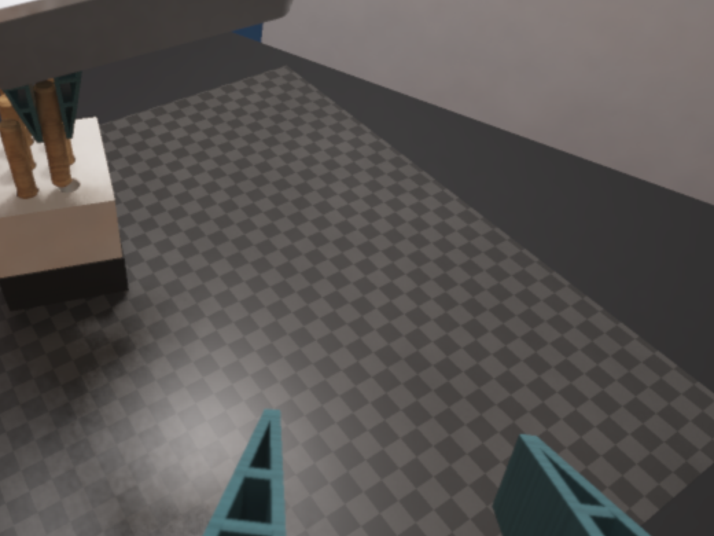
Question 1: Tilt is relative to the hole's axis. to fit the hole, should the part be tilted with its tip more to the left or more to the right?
right
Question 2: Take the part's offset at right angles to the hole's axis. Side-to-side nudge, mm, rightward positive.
2.6 mm
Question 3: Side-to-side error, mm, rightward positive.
-2.6 mm
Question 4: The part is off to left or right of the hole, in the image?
Left
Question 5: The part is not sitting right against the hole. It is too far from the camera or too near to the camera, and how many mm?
Too near to the camera, by 3.0 mm.
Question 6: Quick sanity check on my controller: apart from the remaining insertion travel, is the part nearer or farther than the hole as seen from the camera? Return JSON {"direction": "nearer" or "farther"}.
{"direction": "nearer"}
